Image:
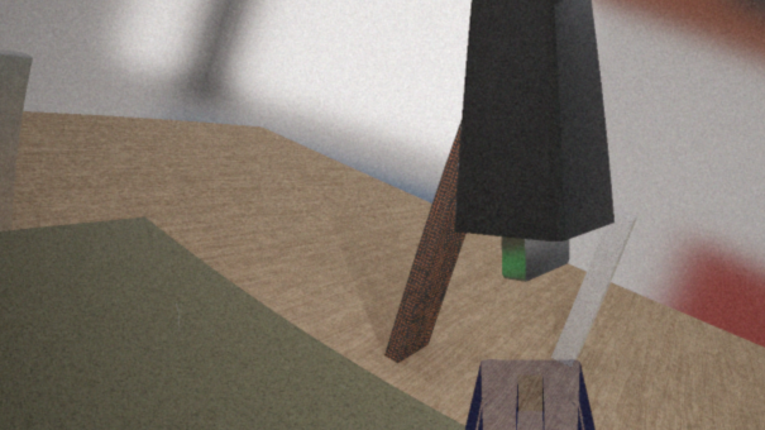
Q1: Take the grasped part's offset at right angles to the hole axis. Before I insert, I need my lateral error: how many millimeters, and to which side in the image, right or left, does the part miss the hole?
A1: 1.0 mm, right
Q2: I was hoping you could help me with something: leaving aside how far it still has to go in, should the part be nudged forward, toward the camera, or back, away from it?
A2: forward
